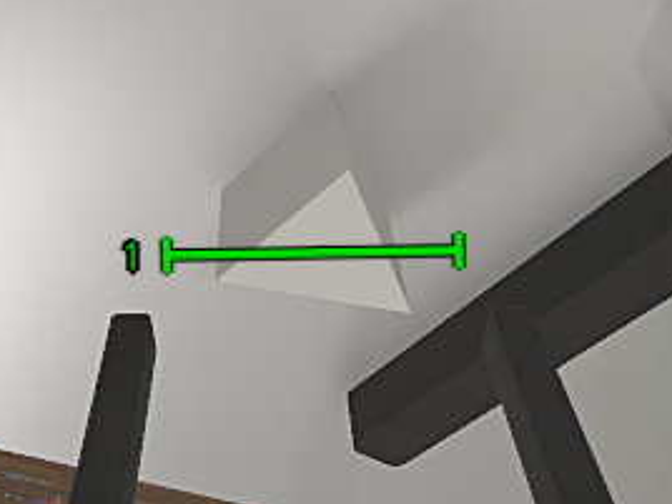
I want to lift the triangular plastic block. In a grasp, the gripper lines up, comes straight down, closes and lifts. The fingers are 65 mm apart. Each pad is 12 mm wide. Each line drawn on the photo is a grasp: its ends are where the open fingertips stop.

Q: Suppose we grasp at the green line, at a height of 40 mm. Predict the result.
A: The fingers miss it, and close on air.
